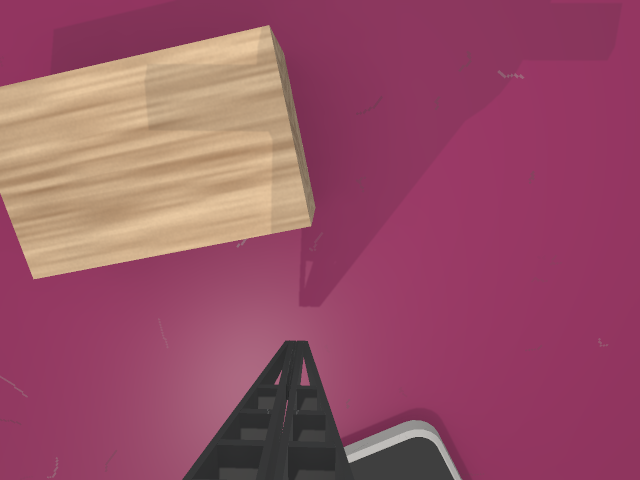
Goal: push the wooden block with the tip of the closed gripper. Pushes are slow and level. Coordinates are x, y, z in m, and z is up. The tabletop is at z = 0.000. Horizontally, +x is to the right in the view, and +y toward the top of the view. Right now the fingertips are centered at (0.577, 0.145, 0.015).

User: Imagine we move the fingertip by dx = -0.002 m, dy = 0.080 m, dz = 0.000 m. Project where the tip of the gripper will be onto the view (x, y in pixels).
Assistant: (285, 86)

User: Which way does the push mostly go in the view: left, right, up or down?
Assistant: up

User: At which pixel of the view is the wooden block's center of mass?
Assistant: (165, 159)

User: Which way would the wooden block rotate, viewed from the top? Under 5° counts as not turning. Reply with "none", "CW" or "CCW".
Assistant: CCW

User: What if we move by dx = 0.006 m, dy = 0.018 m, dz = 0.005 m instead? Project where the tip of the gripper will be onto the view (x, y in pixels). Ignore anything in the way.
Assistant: (315, 302)

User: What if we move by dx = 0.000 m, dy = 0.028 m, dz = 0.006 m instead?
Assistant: (293, 272)

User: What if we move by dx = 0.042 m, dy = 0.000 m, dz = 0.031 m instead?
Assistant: (452, 410)

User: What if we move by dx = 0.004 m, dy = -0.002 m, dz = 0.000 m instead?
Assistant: (309, 353)

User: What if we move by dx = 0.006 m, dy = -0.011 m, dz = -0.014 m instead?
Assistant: (317, 355)

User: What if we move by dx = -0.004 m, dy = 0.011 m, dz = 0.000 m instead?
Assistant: (283, 315)
